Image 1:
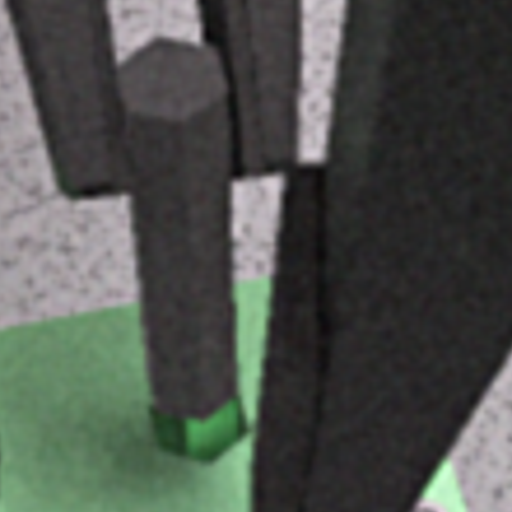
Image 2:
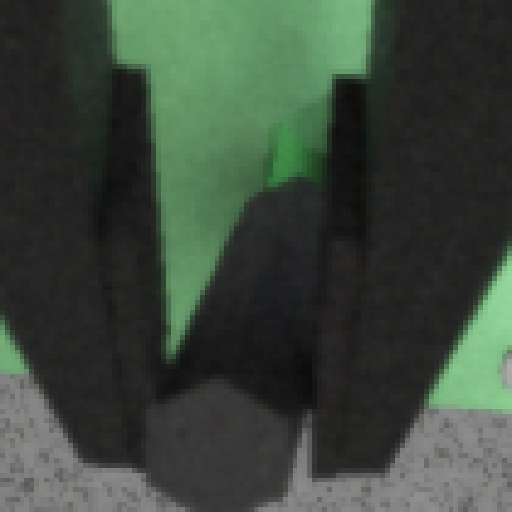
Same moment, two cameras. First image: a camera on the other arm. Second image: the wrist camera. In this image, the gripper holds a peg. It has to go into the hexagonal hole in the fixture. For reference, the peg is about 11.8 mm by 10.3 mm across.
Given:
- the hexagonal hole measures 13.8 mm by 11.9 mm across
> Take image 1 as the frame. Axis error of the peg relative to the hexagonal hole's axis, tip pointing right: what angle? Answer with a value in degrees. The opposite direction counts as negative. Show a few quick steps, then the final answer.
Tip at [192, 383]
50 mm back along its center line: [171, 92]
If it were straight, that would be at [188, 106]
The difference has a component of 16.4 px left
At about 10.05 px/mm, that's 16.4 / 10.05 = 1.6 mm
Its back end leans asin(1.6 / 50) = 2° that way, so its tip points right
Answer: 2
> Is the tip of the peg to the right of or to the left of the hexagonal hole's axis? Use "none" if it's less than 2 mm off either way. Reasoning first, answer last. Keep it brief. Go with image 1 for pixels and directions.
Tip at [192, 383], hexagonal hole at [199, 419]
Gap along the axis ≈ 13.2 mm
Pushed straight in, it lands at [193, 441]
Its miss has a component of 6.0 px left
Scale that way ≈ 7.91 px/mm
Offset = 6.0 / 7.91 = 0.8 mm
Answer: none
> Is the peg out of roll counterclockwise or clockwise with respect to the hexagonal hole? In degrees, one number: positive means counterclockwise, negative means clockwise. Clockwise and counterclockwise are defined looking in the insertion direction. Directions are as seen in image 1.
0
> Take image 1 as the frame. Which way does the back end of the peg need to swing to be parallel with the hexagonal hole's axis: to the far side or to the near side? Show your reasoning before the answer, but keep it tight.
If it were straight, the peg would be seen about 33° from end-on
It's seen about 35° from end-on
Its back end leans 35 - 33 = 2° to the far side, so its tip points to the near side
Answer: near side
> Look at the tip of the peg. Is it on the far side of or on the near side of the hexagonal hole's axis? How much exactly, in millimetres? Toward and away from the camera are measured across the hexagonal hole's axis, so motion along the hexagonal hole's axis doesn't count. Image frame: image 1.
3.3 mm to the near side
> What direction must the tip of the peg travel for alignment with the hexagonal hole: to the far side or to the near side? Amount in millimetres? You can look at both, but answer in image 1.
3.3 mm to the far side
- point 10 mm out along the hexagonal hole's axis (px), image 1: [198, 375]
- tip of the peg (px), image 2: [297, 232]
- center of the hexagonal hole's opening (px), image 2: [323, 161]
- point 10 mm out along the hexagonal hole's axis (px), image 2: [315, 193]
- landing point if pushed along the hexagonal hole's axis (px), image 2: [308, 188]
